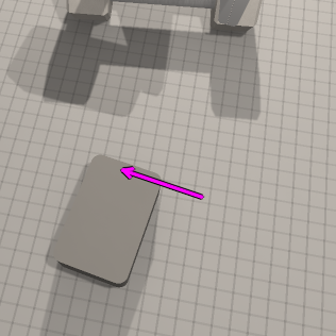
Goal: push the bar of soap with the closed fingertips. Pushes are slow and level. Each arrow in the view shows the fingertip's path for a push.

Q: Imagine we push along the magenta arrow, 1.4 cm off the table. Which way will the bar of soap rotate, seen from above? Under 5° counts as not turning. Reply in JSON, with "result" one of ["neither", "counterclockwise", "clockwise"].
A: {"result": "counterclockwise"}

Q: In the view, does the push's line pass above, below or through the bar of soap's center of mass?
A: Above it

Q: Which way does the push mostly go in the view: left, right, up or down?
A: left
